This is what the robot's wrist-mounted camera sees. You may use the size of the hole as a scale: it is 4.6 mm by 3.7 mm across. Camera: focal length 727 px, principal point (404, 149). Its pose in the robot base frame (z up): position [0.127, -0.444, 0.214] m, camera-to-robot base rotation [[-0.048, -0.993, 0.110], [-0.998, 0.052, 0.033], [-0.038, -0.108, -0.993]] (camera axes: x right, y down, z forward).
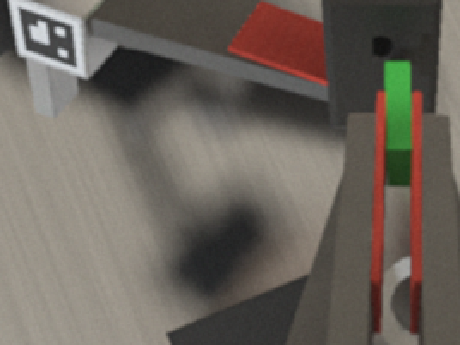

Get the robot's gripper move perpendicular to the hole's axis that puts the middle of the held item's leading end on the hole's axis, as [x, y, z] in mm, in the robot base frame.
[1.7, 2.6, 2.1]
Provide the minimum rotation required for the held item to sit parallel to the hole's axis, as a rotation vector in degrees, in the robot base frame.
[0, 0, 0]
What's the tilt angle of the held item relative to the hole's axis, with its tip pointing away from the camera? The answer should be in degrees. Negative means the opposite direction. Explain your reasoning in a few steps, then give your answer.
If it were straight, the held item would be seen about 37° from end-on
It's seen about 38° from end-on
Its tail end leans 38 - 37 = 1° further from the camera, so its tip points nearer to the camera
Answer: -1
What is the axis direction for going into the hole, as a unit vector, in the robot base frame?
[0.77, 0.00, -0.64]
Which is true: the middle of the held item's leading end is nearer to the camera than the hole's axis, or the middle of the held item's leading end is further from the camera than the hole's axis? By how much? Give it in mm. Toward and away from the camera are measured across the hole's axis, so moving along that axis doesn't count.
Further, 2.5 mm
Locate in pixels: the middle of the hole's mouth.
(380, 47)
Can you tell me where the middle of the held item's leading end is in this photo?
(396, 64)
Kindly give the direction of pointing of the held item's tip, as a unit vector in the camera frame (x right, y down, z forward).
[-0.02, -0.70, 0.72]
